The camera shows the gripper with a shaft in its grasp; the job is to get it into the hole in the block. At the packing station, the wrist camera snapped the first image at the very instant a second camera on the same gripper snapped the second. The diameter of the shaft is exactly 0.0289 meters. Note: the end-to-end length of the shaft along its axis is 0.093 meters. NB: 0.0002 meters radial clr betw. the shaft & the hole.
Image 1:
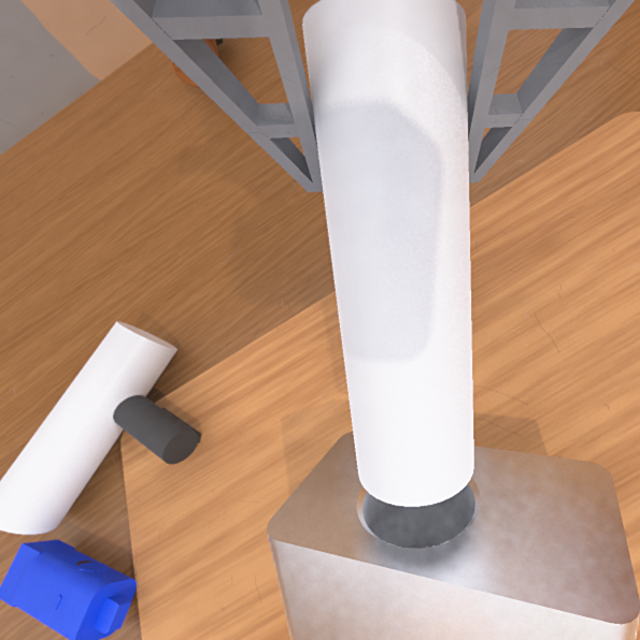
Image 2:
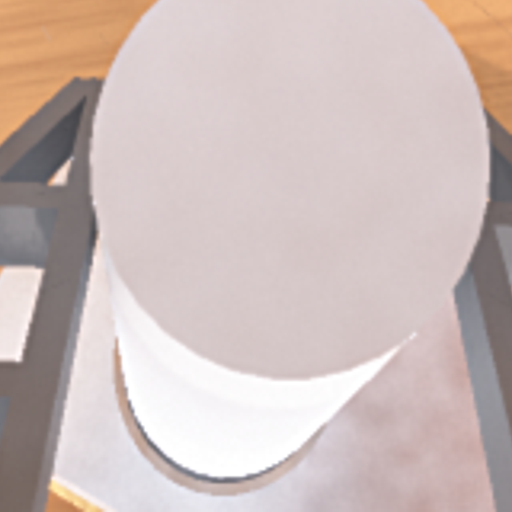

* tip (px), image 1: (416, 463)
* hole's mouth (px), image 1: (418, 496)
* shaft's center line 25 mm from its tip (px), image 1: (409, 373)
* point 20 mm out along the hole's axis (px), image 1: (413, 429)
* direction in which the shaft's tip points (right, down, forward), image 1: [0.06, 0.95, 0.30]
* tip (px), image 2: (233, 338)
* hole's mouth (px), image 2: (230, 349)
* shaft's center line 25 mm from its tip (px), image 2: (243, 305)
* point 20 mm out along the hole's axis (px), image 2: (237, 326)
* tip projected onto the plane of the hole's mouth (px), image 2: (230, 350)
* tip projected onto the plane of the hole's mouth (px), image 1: (418, 496)
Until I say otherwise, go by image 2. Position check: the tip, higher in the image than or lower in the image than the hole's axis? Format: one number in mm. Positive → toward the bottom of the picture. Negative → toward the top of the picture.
0.0
